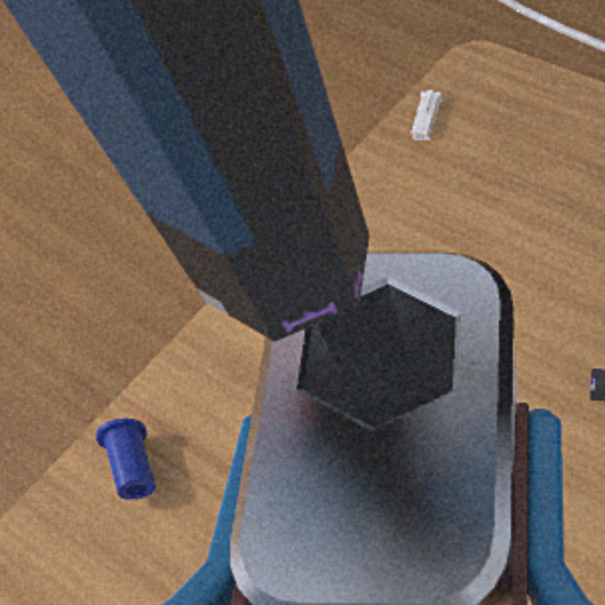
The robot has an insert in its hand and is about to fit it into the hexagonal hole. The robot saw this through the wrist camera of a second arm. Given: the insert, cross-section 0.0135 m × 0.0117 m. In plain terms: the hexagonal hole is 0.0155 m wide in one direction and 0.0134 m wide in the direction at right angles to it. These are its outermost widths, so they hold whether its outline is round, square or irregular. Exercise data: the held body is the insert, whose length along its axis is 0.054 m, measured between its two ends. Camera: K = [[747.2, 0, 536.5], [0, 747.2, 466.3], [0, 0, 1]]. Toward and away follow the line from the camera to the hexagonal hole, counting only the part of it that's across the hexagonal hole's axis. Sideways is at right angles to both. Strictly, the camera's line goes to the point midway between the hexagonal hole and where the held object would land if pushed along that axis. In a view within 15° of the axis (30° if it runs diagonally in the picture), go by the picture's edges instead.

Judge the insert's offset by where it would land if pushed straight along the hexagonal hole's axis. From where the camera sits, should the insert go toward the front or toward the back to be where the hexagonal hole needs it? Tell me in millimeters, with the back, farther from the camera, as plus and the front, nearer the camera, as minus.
-2 mm

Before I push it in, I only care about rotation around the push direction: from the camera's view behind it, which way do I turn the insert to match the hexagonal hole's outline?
Counterclockwise

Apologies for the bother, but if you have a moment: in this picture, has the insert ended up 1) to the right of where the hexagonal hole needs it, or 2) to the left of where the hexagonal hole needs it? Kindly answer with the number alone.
2

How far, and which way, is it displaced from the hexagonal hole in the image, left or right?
4 mm left
